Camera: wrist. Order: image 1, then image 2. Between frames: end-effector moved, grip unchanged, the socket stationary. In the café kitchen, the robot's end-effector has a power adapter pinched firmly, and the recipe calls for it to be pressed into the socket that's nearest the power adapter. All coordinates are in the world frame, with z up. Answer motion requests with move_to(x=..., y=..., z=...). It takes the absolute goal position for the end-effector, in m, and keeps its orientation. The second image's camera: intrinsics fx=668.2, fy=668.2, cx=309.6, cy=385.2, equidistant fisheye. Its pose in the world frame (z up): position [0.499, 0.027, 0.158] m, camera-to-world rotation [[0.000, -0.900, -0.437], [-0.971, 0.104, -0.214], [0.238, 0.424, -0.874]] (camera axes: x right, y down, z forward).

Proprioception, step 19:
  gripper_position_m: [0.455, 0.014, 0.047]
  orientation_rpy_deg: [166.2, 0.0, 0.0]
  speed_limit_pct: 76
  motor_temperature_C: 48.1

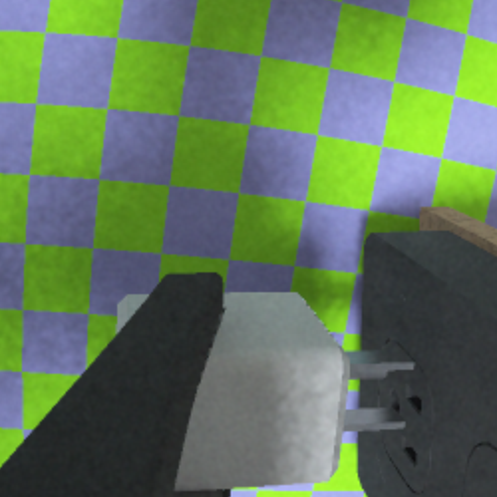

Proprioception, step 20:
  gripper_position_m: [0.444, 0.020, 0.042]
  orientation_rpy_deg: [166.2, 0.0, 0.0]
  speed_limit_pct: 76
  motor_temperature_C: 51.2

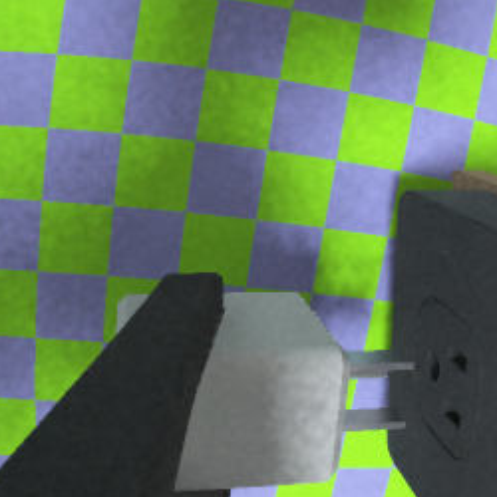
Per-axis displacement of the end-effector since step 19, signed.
[-0.011, 0.006, -0.005]
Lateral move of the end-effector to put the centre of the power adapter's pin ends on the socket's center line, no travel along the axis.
move_to(x=0.443, y=0.020, z=0.043)
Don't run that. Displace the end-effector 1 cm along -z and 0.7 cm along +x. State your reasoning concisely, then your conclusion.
Now at [0.444, 0.020, 0.042]
Move by [0.007, 0.000, -0.010]
x: 0.444 + 0.007 = 0.451
y: 0.020 + 0.000 = 0.020
z: 0.042 - 0.010 = 0.032
Final answer: move_to(x=0.451, y=0.020, z=0.032)
